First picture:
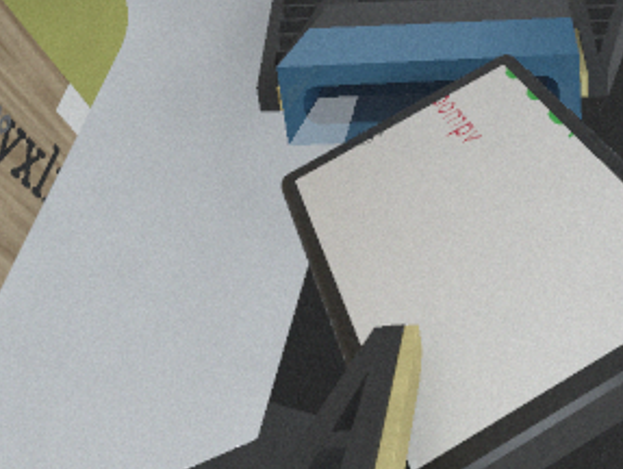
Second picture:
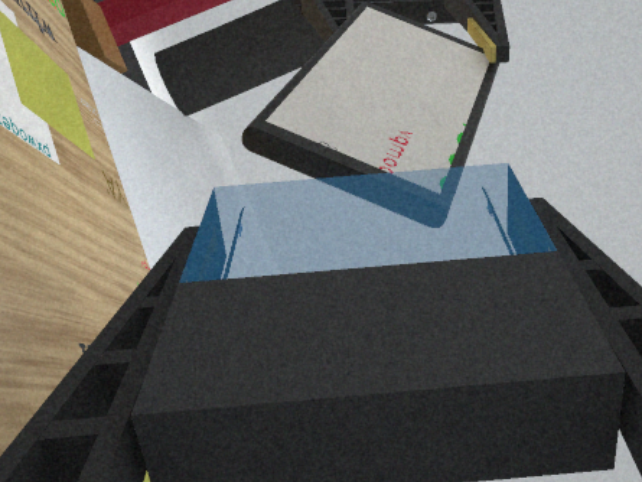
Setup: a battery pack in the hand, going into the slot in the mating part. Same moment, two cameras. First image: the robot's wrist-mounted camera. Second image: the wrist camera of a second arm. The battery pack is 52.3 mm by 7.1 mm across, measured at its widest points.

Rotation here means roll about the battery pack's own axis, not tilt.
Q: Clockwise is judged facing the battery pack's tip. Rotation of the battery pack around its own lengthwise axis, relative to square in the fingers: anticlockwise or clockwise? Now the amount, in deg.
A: Clockwise, 18 degrees
